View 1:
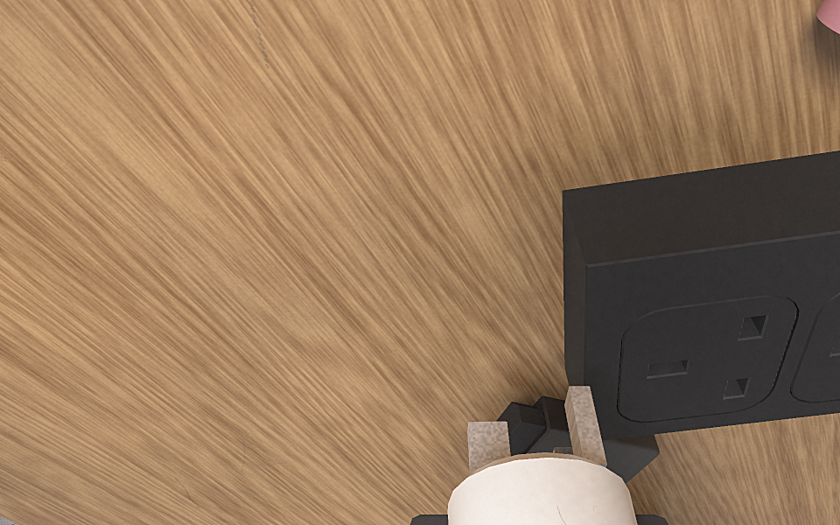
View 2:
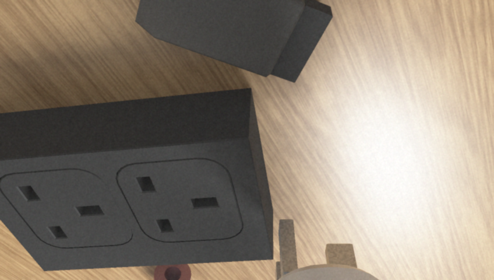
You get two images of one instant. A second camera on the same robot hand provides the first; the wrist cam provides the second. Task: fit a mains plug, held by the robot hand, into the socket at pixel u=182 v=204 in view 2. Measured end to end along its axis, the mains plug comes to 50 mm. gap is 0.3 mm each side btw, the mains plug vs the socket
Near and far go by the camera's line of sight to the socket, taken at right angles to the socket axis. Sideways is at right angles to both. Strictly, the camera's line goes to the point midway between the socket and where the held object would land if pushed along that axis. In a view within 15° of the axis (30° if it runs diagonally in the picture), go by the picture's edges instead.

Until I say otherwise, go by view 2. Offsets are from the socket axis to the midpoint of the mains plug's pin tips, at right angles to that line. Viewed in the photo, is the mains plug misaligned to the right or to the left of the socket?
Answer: Right
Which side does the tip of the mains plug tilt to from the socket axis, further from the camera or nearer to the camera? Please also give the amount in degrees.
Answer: 0 degrees
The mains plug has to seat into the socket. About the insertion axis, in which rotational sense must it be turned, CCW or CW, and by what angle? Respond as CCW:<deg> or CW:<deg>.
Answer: CCW:9
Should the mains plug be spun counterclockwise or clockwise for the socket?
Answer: Counterclockwise
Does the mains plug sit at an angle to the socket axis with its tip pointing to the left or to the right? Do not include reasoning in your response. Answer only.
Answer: Left
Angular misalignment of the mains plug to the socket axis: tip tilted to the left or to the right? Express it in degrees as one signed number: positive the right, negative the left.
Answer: -2
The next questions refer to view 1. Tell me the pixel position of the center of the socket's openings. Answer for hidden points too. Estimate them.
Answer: (701, 365)
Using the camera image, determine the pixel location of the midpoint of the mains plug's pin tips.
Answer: (522, 425)
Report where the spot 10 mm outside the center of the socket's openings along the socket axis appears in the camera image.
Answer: (717, 401)
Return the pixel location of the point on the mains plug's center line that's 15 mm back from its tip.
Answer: (531, 492)
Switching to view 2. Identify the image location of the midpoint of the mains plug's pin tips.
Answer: (314, 246)
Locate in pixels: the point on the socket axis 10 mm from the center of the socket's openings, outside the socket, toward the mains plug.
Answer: (178, 229)
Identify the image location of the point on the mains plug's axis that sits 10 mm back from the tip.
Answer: (317, 275)
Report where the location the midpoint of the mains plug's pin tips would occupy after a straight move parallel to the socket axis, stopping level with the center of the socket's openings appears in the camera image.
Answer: (311, 209)
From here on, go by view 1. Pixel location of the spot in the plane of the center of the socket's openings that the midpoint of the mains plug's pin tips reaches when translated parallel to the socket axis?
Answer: (513, 369)
